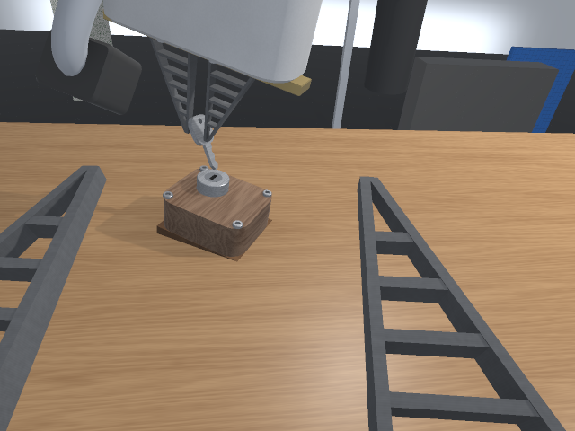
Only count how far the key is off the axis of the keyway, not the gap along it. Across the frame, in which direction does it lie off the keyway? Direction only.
right
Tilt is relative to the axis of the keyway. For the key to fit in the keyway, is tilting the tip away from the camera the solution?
Yes
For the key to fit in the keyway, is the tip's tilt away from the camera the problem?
No
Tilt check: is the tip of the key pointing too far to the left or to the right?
right
